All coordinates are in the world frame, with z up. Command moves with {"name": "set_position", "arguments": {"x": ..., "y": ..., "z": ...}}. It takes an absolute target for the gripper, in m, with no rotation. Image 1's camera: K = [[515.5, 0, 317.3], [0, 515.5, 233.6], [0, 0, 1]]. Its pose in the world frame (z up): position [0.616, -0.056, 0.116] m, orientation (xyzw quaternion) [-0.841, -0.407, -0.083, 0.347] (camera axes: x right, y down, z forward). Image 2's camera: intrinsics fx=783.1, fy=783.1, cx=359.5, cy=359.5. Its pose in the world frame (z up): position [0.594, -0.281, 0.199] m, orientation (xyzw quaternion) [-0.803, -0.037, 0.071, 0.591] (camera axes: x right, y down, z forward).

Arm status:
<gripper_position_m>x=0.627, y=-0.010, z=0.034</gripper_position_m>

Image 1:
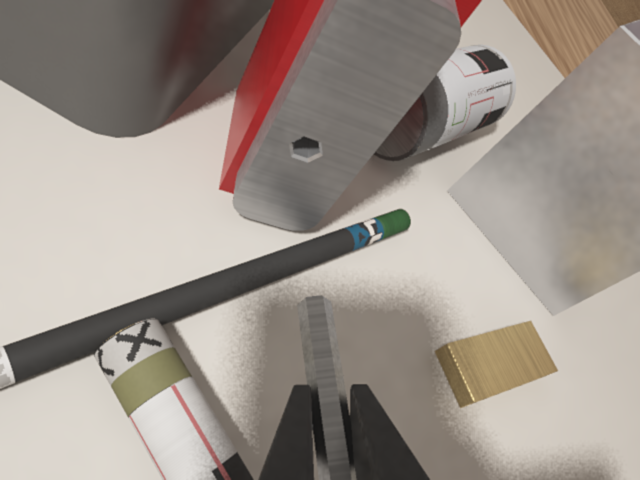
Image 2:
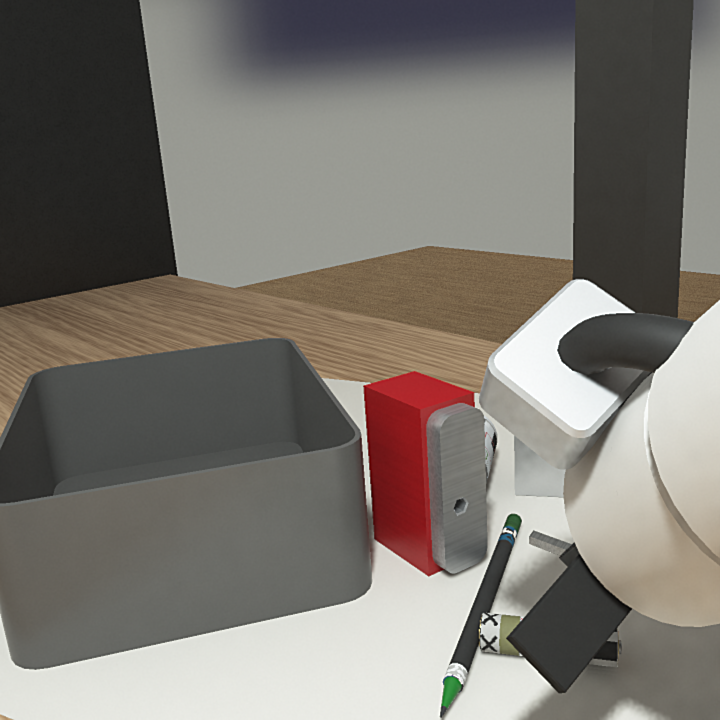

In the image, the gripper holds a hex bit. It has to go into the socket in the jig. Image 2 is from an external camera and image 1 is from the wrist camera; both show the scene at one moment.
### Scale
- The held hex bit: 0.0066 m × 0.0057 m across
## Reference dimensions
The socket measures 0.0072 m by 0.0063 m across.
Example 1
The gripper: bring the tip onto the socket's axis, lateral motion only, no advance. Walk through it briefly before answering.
Now at x=0.627, y=-0.010, z=0.034
Move by x=-0.002, y=-0.002, z=-0.001
x: 0.627 - 0.002 = 0.625
y: -0.010 - 0.002 = -0.012
z: 0.034 - 0.001 = 0.033
Answer: {"name": "set_position", "arguments": {"x": 0.625, "y": -0.012, "z": 0.033}}
